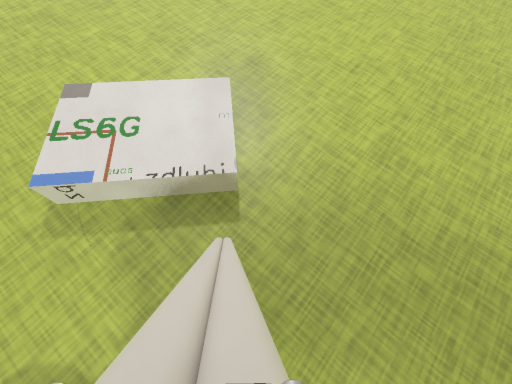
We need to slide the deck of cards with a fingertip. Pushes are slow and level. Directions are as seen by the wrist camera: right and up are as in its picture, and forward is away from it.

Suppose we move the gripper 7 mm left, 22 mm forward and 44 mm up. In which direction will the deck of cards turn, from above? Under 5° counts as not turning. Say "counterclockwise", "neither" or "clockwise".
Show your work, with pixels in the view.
The push goes from (223, 251) to (216, 155).
In the view, it goes mostly up.
The center of mass is at (149, 135).
The push's line passes right of the center of mass.
Pushing up, right of the center of mass, turns it counterclockwise.
Answer: counterclockwise
